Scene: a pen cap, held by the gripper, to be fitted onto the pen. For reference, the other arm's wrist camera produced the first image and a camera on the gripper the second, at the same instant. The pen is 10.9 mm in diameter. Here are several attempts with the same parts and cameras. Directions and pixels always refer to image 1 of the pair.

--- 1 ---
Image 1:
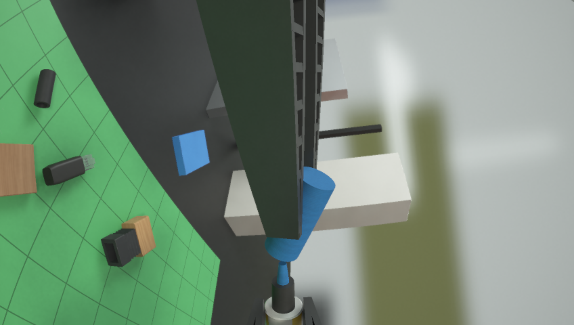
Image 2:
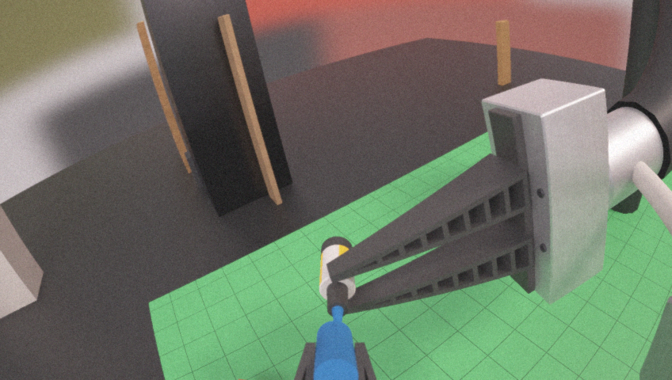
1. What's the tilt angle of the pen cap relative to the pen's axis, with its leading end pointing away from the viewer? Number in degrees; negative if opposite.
9
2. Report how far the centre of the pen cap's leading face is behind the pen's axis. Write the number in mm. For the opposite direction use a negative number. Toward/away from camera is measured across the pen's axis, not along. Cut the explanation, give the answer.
1.7
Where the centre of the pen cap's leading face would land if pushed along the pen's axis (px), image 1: (281, 260)

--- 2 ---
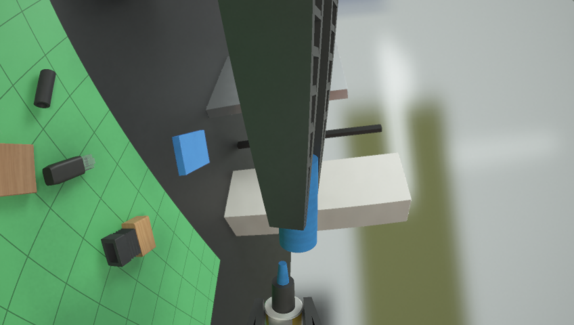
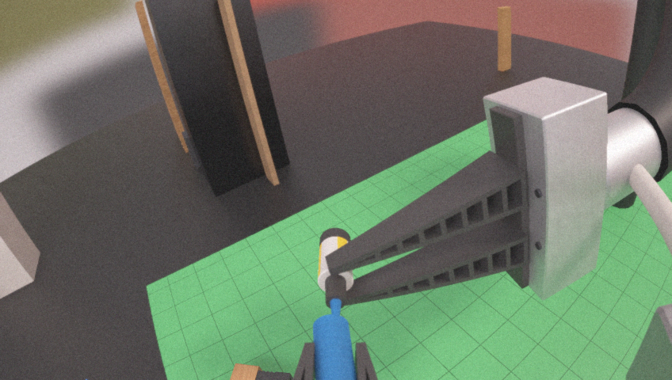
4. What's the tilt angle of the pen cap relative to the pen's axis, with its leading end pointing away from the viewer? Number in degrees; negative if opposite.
4
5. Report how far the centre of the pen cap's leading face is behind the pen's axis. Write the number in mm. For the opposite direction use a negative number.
0.4
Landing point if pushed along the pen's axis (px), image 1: (298, 262)

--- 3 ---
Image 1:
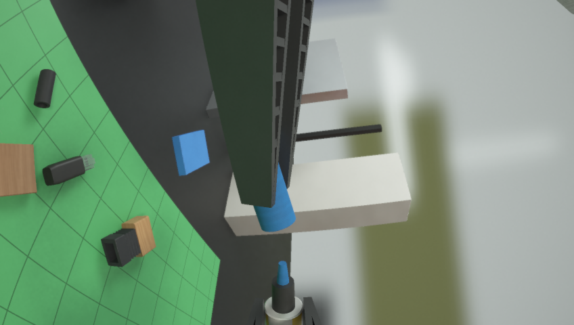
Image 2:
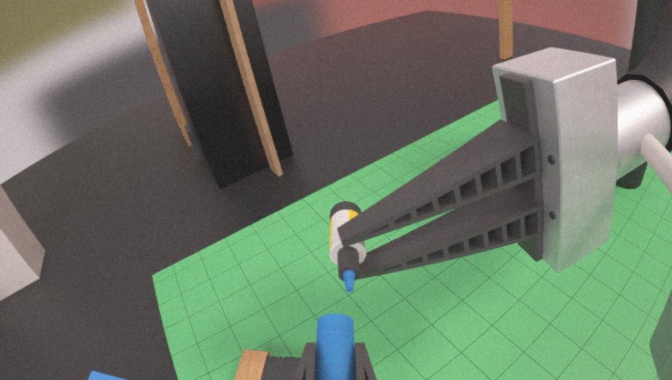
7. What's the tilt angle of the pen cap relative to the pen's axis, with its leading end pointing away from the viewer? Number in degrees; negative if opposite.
-6
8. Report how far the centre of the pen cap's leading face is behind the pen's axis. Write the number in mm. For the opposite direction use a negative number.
7.3
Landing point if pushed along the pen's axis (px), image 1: (279, 253)
